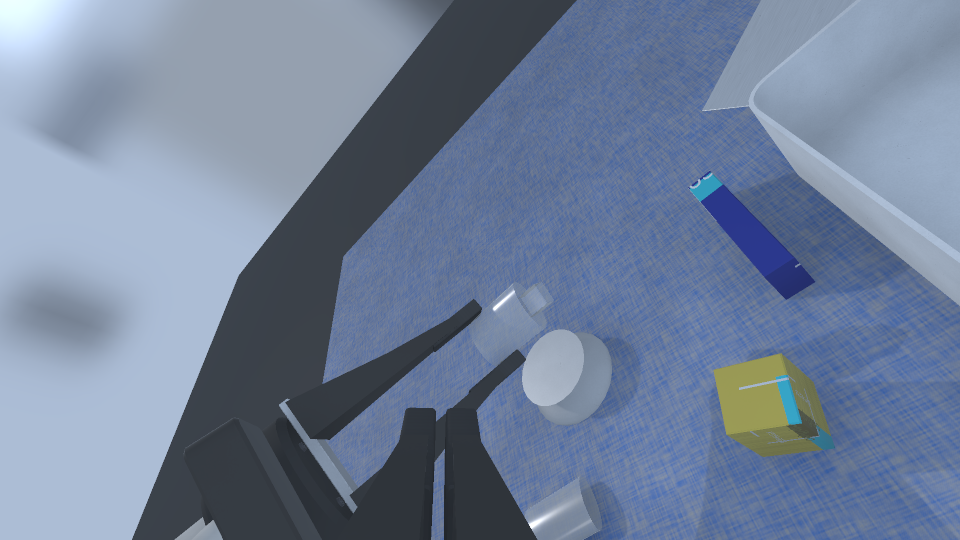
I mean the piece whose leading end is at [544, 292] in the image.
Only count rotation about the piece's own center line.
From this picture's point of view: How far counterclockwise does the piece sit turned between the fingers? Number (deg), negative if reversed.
-8
